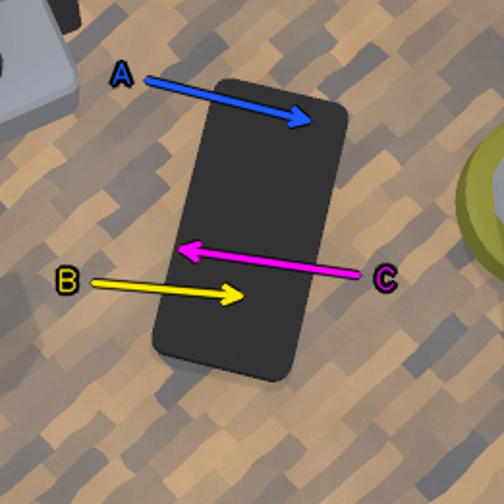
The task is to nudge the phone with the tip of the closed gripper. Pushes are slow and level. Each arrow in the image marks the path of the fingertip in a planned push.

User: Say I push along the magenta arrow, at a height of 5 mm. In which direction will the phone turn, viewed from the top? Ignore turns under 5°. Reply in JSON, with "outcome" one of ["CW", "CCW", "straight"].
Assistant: {"outcome": "CW"}
